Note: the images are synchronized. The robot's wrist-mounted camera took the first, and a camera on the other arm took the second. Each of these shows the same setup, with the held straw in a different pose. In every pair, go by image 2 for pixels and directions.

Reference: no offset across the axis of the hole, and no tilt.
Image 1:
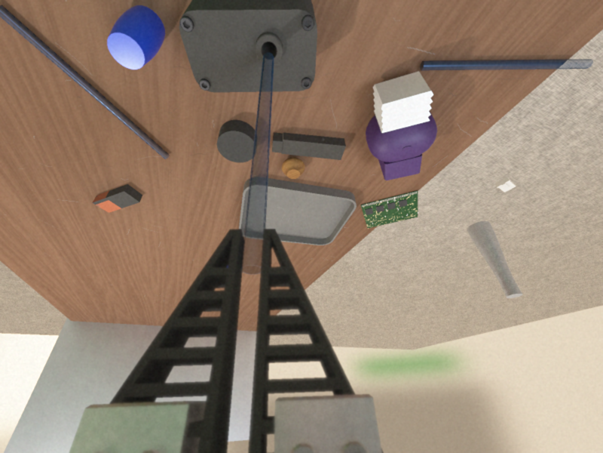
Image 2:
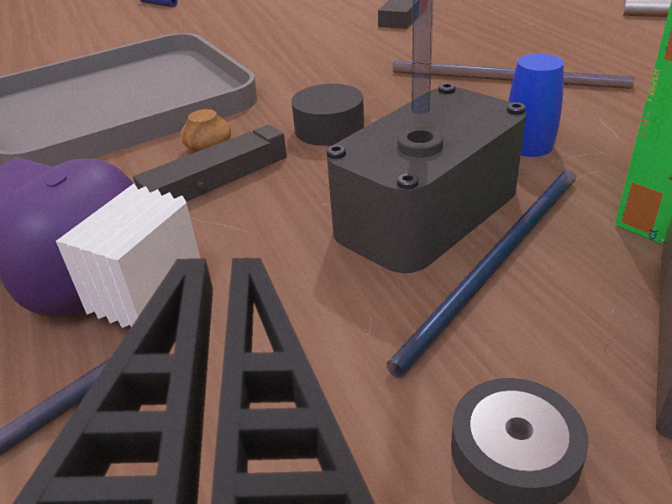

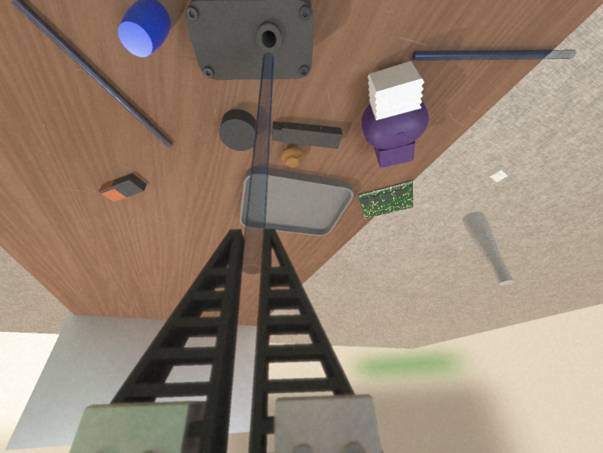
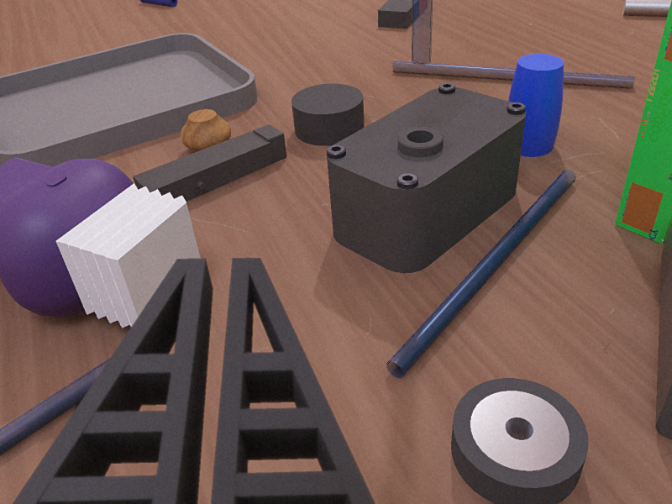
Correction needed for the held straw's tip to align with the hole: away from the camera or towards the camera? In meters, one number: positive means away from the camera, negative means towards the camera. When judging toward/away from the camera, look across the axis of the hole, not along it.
0.0008
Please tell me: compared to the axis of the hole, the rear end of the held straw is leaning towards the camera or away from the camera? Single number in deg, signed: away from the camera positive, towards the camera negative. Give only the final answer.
0
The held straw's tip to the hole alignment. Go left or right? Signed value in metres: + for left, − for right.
-0.0001
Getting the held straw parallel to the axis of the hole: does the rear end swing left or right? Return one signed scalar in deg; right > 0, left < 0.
0
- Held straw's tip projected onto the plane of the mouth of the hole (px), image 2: (419, 137)
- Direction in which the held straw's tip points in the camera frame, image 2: [0.07, 0.79, 0.61]

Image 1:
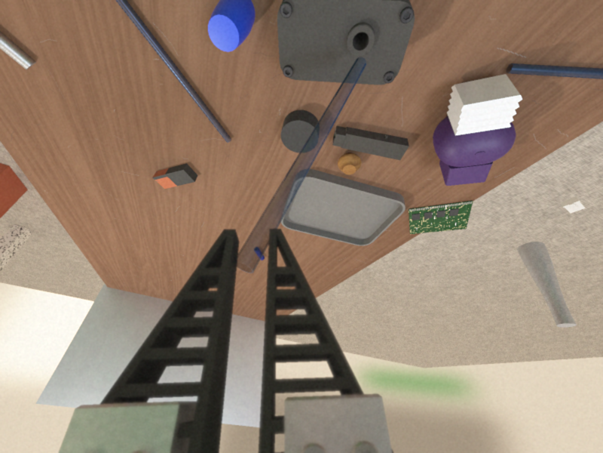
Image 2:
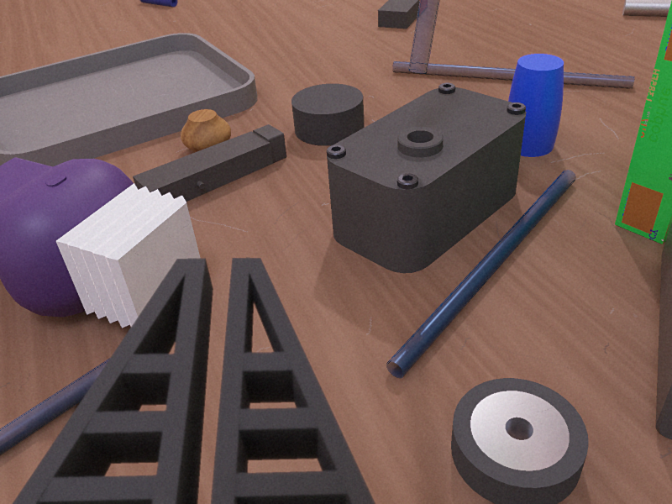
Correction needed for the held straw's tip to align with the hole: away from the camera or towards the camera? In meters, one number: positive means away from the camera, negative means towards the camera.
-0.0013
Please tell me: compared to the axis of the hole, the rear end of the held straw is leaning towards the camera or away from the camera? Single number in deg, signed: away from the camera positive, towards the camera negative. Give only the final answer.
13
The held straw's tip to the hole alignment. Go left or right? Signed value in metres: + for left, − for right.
-0.0013
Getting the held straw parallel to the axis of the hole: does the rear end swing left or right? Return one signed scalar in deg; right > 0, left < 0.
-9
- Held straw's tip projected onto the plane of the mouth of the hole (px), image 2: (416, 134)
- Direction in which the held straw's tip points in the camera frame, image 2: [-0.12, 0.89, 0.44]
